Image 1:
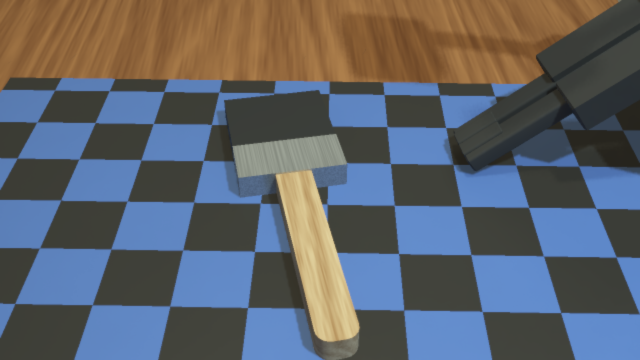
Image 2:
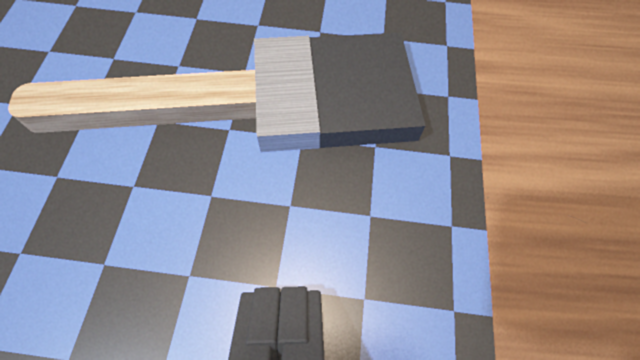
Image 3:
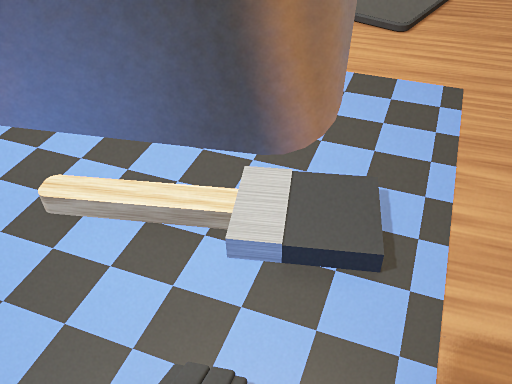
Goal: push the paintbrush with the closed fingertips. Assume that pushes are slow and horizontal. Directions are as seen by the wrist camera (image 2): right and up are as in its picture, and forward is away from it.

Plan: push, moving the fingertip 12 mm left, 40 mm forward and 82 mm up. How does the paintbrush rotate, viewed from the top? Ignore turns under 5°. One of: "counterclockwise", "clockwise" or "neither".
neither

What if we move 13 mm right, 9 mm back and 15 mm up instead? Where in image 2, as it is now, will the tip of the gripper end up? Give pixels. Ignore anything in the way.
(317, 262)

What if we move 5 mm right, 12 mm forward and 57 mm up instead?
(298, 140)

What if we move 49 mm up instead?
(281, 159)
